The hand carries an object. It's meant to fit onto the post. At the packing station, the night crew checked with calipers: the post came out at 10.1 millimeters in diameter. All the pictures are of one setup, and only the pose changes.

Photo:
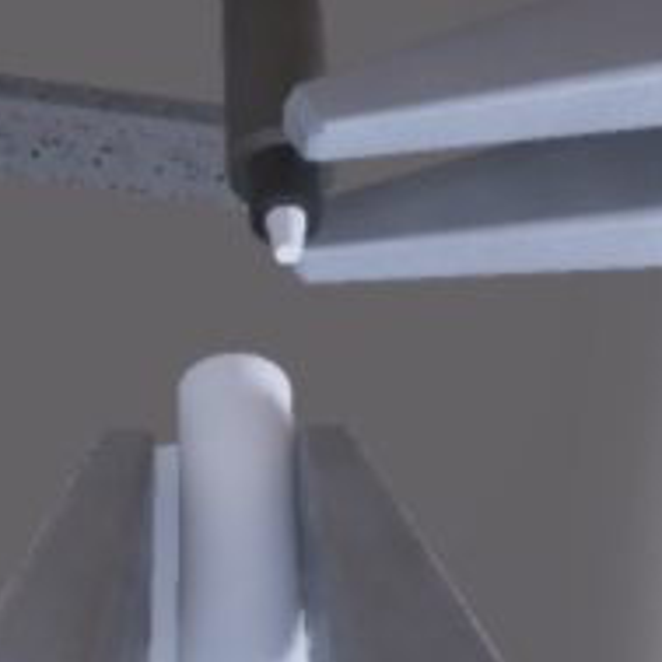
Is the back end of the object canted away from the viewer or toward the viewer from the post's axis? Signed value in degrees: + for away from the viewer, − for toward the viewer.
0.0
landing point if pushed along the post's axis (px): [229, 237]

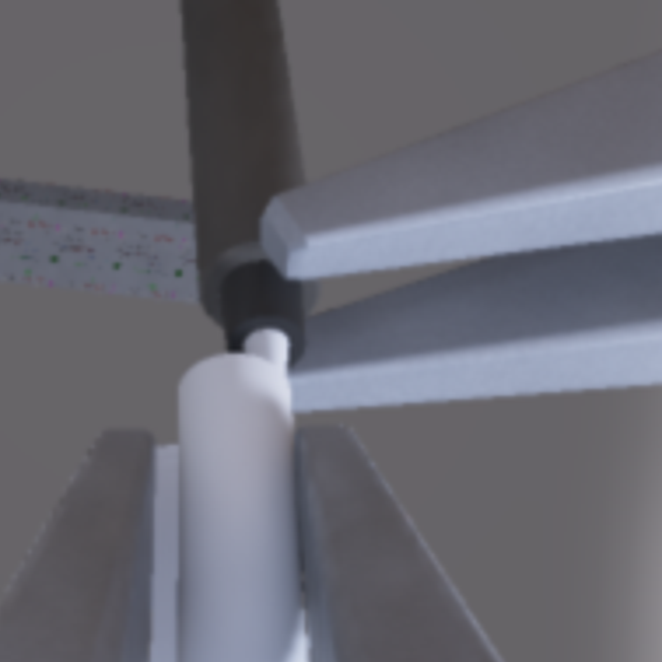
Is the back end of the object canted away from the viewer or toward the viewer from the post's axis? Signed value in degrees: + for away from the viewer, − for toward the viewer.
3.1
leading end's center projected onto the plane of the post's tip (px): [233, 387]

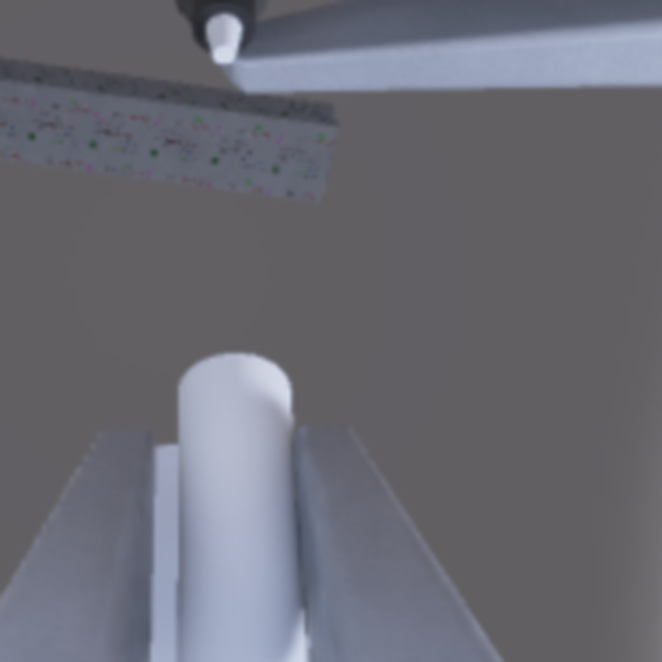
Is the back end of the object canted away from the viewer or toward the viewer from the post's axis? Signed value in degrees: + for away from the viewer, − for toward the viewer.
0.0
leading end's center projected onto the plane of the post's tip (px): [224, 54]

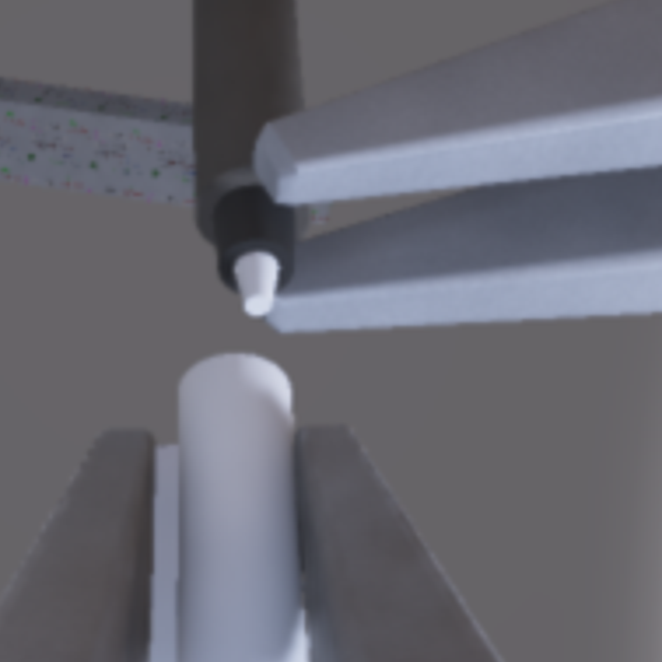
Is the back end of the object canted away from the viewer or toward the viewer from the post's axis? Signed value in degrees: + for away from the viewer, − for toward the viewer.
0.0
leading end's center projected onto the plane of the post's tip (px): [232, 322]

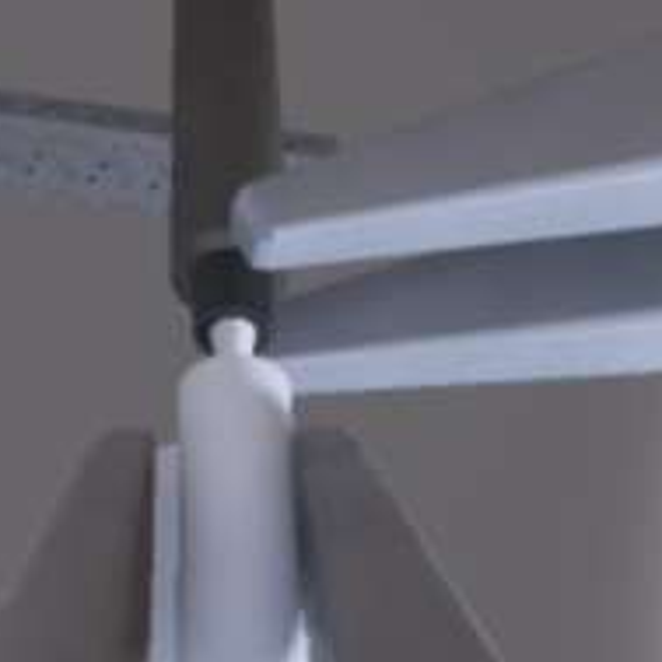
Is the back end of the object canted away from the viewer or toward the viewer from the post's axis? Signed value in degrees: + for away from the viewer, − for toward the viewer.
0.1
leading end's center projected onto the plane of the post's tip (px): [233, 373]
